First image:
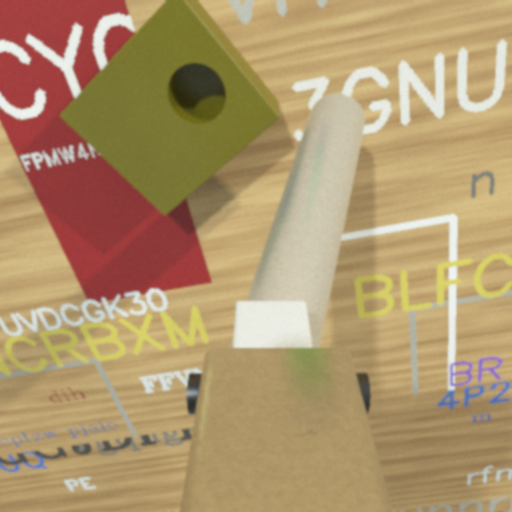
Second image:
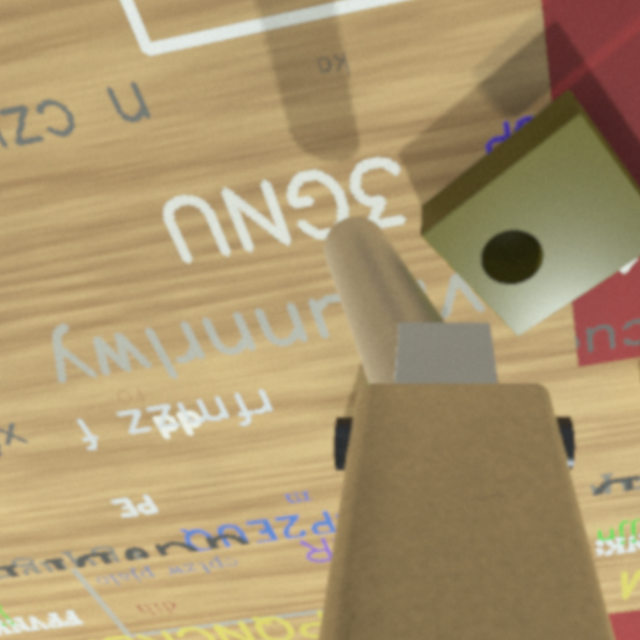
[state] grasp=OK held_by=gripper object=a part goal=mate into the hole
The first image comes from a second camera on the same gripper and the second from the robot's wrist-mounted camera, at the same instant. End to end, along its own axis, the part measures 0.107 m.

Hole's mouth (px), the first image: (196, 94)
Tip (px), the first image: (336, 120)
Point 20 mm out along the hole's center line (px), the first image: (190, 113)
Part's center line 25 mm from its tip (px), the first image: (324, 167)
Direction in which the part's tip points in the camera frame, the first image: [0.22, -0.74, 0.63]
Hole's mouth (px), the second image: (512, 258)
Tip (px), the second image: (356, 248)
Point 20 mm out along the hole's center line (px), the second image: (519, 296)
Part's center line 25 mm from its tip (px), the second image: (370, 277)
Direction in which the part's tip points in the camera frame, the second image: [-0.25, -0.40, 0.88]
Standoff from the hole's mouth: 5.4 mm
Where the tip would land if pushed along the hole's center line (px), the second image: (357, 238)
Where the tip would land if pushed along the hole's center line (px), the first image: (334, 115)
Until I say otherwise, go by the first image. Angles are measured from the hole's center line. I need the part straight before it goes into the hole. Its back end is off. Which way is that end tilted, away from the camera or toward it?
Away from the camera.
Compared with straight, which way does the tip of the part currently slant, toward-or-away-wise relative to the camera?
Toward the camera
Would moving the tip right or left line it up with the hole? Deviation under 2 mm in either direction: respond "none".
Left
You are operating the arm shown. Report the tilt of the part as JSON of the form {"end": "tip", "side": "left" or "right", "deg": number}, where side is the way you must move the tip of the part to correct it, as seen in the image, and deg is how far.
{"end": "tip", "side": "left", "deg": 14}
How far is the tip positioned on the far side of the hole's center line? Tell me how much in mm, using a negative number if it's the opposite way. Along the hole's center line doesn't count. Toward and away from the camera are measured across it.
+8.1
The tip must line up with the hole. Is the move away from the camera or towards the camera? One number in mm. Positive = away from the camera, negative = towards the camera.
-8.1
